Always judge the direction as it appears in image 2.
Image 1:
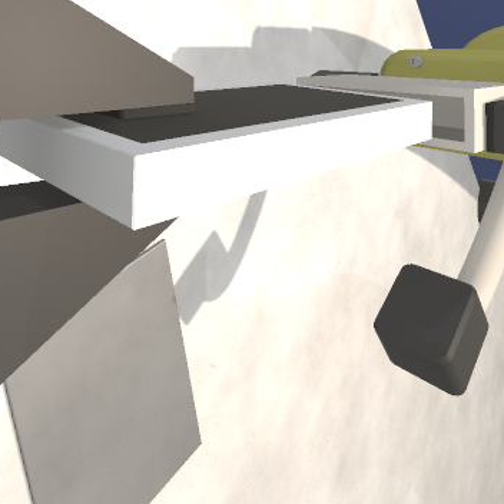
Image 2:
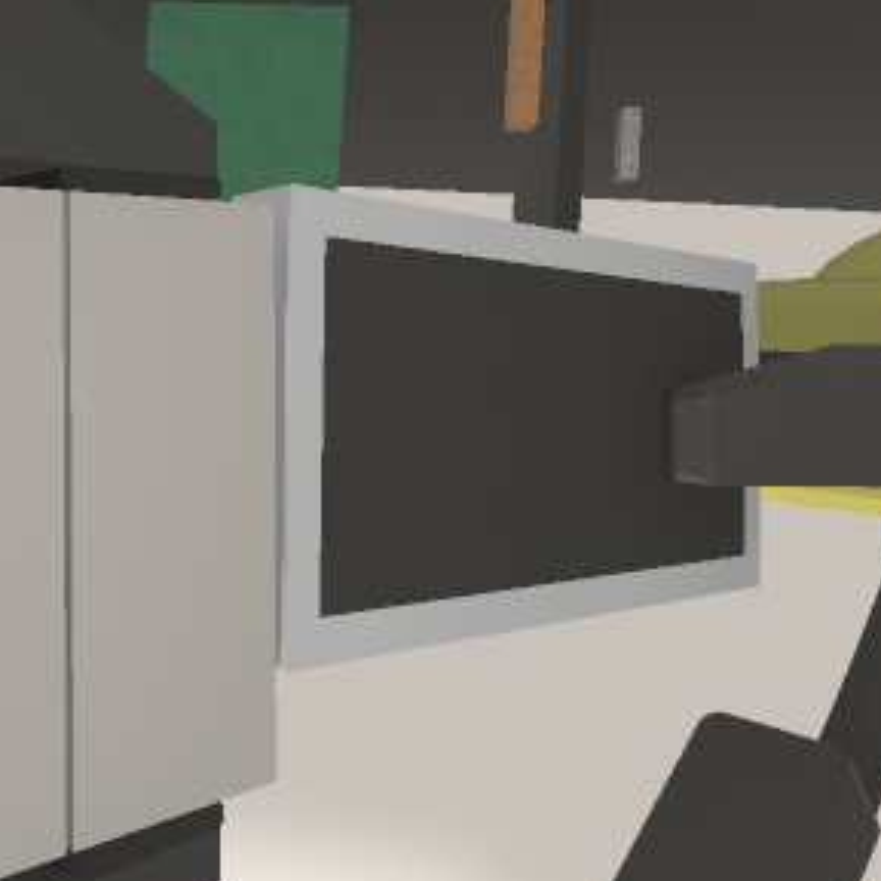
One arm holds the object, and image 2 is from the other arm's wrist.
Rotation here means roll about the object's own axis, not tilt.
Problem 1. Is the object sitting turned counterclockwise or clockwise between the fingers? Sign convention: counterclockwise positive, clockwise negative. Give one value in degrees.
3

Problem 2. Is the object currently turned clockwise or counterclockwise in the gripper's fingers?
Counterclockwise
